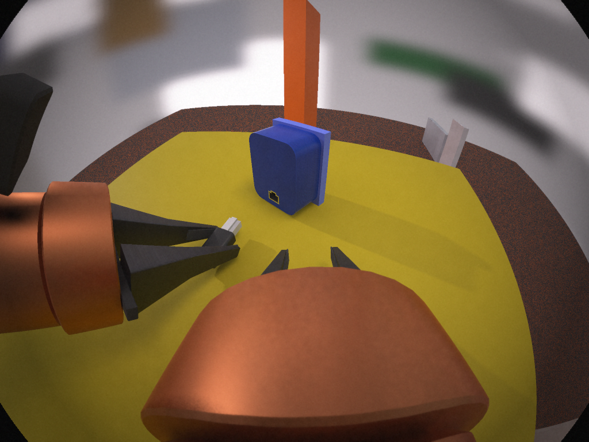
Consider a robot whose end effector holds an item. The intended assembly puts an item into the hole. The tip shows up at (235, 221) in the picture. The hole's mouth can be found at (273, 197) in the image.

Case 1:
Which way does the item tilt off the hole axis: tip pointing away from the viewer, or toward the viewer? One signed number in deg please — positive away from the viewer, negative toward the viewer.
14
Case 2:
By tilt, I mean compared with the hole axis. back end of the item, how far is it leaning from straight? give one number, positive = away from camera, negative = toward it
-14°
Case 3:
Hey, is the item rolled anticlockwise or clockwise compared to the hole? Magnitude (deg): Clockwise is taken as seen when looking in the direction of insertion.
Hard to tell from this view: probably between 6° clockwise and 29° anticlockwise. A closer look or another angle would help.
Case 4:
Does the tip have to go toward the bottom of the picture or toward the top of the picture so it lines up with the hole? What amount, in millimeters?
up, 0.6 mm
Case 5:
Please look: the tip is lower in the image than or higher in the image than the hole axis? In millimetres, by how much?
lower, 0.6 mm
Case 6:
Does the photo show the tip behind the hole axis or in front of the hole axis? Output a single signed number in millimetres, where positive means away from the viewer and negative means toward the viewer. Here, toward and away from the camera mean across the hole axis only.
0.5
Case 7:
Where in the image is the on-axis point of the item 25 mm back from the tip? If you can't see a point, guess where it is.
(219, 242)
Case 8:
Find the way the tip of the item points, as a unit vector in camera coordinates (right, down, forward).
[0.36, -0.66, 0.66]
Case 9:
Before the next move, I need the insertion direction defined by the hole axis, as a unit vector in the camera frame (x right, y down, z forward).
[0.68, -0.50, 0.54]
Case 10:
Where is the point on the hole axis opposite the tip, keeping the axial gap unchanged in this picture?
(235, 221)
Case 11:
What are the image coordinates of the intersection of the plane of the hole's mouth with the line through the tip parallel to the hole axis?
(273, 198)
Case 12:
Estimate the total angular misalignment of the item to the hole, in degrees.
21°
